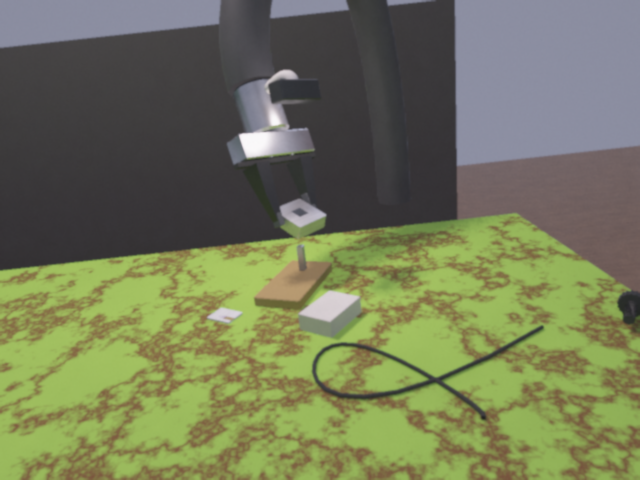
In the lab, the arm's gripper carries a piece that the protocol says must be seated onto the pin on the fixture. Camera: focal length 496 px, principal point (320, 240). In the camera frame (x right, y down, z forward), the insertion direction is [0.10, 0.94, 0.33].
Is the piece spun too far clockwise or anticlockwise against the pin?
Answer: clockwise
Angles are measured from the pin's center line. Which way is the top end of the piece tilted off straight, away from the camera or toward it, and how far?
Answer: Toward the camera, 16.4 degrees
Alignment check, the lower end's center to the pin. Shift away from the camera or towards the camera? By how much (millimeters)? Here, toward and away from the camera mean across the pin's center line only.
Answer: Hard to tell from this view: probably between 7.0 mm towards and 8.0 mm away. A closer look or another angle would help.
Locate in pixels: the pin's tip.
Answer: (300, 245)
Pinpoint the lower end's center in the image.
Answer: (298, 224)
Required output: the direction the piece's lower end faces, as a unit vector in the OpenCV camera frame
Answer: [-0.14, 0.82, 0.56]
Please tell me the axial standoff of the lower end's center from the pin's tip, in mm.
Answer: 27.2
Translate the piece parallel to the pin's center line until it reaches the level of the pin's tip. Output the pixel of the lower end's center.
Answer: (300, 244)
